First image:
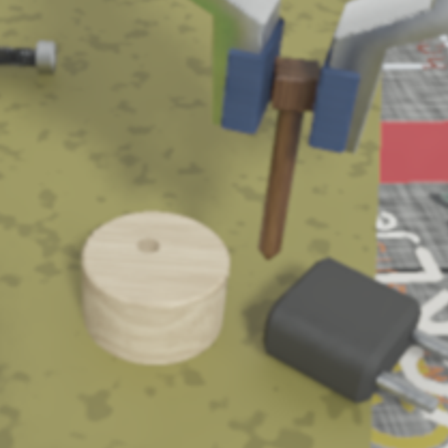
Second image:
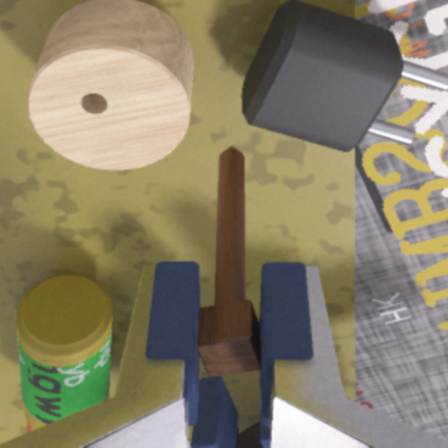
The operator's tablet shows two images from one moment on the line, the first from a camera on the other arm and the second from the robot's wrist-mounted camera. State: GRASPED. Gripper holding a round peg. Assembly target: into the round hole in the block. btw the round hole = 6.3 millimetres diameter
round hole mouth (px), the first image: x=148, y=245
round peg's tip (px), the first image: x=267, y=259
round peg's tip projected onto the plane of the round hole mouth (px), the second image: x=232, y=121
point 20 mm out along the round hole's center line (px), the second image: x=78, y=165
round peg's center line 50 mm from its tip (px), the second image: x=229, y=352
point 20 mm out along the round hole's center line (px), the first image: x=151, y=182
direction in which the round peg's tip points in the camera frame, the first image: [-0.07, 0.78, 0.62]

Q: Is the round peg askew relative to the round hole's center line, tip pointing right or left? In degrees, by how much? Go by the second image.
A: 0.0°
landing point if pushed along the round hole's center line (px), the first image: x=263, y=287

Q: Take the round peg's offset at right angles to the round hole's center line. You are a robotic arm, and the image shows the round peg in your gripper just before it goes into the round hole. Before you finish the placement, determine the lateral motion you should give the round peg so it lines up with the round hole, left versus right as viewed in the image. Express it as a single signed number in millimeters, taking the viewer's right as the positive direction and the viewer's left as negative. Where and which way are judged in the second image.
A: -32 mm

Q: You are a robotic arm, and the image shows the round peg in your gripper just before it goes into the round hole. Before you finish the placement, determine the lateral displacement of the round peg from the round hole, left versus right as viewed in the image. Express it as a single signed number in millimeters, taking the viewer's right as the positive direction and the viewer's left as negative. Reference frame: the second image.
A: +32 mm
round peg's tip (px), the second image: x=231, y=148
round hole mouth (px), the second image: x=94, y=103
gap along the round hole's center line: 9 mm

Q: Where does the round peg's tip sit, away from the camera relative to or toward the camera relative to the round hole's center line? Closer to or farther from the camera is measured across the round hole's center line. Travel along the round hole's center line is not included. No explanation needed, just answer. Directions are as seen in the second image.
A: away

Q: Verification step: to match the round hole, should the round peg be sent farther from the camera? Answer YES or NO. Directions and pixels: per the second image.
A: NO
